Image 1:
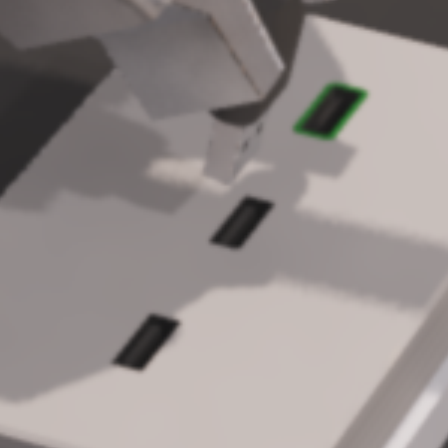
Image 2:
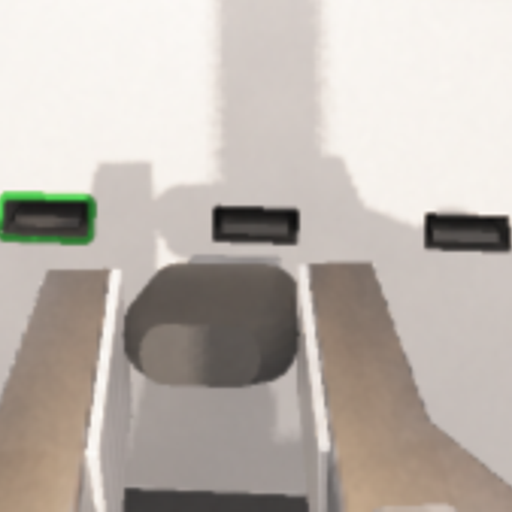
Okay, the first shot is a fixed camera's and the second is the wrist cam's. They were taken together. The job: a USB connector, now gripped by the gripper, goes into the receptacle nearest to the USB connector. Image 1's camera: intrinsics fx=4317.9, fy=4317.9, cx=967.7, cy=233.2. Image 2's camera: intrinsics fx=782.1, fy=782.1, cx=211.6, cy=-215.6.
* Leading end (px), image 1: (230, 162)
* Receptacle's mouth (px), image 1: (242, 222)
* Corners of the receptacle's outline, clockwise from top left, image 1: (245, 194), (276, 203), (239, 250), (207, 242)
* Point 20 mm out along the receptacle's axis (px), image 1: (236, 113)
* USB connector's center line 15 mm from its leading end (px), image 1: (251, 79)
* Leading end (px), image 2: (235, 274)
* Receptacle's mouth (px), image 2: (255, 225)
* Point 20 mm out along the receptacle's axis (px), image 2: (262, 296)
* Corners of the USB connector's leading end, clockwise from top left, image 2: (191, 254), (279, 255), (281, 294), (192, 292)
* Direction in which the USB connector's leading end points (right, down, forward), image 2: [0.15, 0.32, 0.94]
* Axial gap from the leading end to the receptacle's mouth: 8.1 mm
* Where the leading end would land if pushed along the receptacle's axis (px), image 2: (234, 246)
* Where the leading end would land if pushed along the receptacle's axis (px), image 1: (232, 206)
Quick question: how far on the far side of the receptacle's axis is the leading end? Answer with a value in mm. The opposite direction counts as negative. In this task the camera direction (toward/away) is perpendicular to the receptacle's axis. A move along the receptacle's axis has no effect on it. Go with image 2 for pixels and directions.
+2.7
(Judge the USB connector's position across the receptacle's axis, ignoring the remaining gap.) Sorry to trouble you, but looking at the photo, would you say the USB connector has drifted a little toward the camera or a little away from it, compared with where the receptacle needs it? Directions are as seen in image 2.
away
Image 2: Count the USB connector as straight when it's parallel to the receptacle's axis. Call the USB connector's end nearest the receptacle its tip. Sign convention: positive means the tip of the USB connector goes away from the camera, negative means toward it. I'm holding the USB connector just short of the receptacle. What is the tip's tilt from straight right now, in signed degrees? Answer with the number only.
12
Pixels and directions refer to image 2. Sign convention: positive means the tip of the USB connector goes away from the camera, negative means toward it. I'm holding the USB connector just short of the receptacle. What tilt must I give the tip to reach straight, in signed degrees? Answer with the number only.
-12
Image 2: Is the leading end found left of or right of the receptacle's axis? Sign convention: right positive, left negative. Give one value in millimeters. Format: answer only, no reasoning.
-3.2
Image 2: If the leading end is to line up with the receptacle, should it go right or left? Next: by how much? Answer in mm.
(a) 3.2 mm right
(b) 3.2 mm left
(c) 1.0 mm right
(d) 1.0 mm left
a
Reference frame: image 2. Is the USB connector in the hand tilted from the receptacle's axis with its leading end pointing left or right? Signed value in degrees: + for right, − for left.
+7
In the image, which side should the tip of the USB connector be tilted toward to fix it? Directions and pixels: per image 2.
Left
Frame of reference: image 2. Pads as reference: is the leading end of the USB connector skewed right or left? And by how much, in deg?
Right, 7 deg
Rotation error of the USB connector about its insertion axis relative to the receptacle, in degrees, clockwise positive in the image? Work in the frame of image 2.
-3
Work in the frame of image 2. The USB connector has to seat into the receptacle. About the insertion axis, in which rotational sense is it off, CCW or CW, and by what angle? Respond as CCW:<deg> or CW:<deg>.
CCW:3
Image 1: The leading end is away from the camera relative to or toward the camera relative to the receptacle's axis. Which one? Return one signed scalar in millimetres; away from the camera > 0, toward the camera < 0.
+4.0
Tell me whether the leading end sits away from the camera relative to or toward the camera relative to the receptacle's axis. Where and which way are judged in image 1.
Away
